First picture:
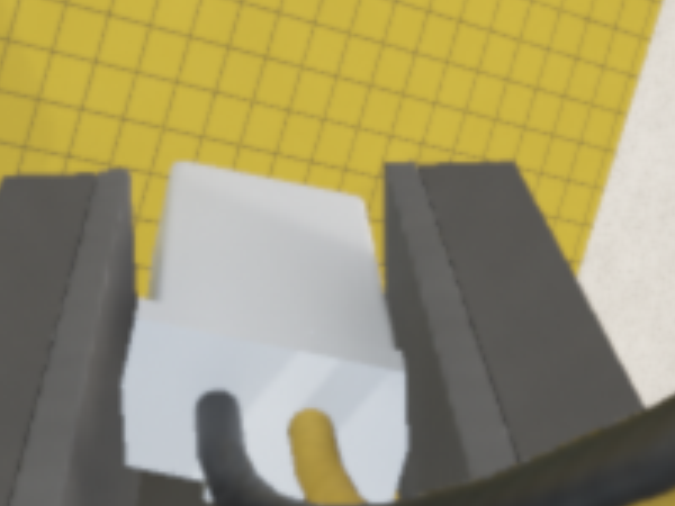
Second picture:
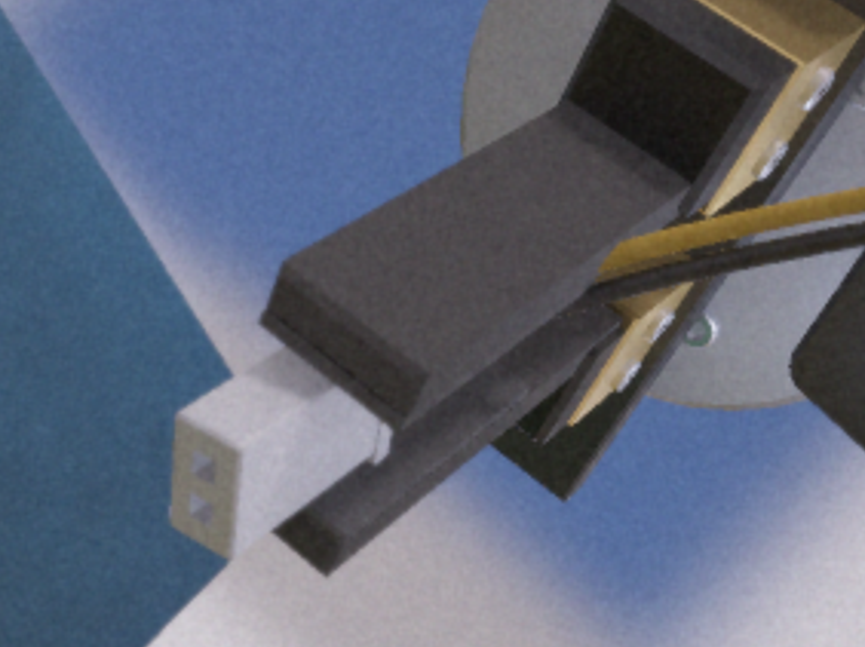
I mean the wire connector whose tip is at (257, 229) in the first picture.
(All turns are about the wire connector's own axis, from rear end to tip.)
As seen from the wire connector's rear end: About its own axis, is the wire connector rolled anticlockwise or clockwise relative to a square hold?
clockwise
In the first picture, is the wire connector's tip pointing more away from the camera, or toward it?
away
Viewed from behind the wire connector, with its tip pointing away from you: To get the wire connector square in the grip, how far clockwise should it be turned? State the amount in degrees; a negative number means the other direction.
-14.0
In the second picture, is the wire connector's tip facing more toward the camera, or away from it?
toward
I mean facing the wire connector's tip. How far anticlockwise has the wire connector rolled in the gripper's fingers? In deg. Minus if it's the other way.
14.0
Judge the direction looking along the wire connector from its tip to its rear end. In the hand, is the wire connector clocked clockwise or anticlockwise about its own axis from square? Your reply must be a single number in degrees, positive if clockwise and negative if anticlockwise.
-14.0
